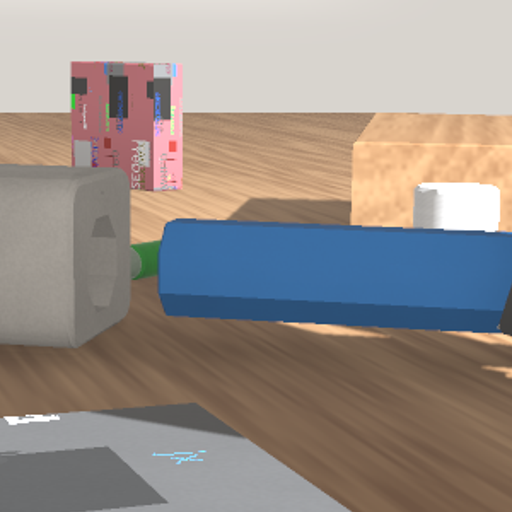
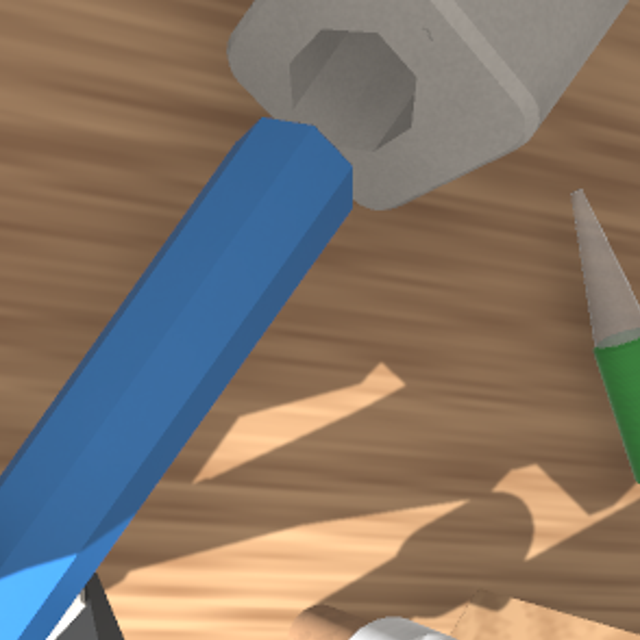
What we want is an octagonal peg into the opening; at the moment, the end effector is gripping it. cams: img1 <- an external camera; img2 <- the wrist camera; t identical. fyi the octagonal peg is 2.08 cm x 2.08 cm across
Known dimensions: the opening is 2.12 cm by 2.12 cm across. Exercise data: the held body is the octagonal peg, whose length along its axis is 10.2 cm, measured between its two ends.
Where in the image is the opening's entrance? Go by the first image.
[102, 263]
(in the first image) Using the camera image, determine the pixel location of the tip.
[169, 266]
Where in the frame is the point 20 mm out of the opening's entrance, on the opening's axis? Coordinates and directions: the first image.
[188, 267]
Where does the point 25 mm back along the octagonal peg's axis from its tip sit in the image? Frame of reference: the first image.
[279, 271]
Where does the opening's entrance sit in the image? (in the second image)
[349, 95]
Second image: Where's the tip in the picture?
[294, 172]
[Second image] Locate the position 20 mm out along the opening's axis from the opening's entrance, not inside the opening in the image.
[278, 194]
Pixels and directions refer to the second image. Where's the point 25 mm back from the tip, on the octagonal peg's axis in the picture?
[207, 296]
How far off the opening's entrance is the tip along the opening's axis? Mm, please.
16 mm
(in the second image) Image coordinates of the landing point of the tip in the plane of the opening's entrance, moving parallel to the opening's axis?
[349, 95]
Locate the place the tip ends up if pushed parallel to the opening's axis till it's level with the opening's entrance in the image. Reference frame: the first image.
[102, 263]
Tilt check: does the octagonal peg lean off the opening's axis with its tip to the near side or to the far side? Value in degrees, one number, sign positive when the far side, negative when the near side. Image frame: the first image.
0.0
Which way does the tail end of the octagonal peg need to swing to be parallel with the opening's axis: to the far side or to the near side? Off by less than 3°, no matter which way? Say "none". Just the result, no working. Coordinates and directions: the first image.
none
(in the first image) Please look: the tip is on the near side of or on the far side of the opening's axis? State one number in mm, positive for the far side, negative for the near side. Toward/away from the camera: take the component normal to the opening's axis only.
0
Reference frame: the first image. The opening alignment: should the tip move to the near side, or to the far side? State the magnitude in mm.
0 mm
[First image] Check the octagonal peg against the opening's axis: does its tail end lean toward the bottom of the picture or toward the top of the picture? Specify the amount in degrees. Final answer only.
0.0°
